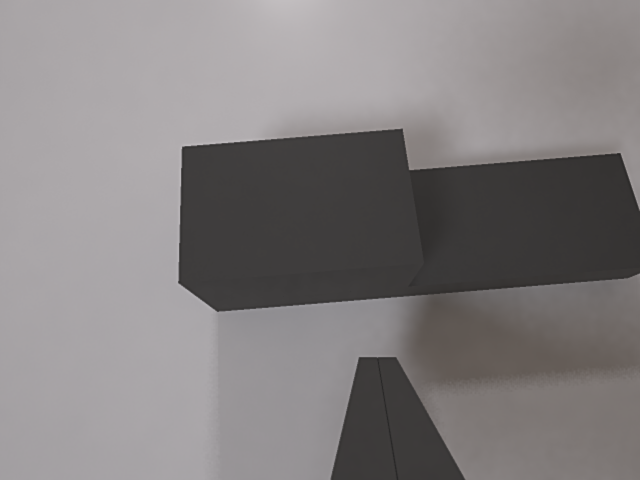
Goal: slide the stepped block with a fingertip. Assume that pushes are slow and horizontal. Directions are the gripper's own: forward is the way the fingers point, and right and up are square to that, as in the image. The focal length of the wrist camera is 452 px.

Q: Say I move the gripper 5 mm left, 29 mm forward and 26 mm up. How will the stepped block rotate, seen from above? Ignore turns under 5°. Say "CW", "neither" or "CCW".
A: CW

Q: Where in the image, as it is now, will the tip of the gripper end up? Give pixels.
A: (348, 225)

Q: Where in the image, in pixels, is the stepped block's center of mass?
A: (371, 227)

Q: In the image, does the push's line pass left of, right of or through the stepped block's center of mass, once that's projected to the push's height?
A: Left of it
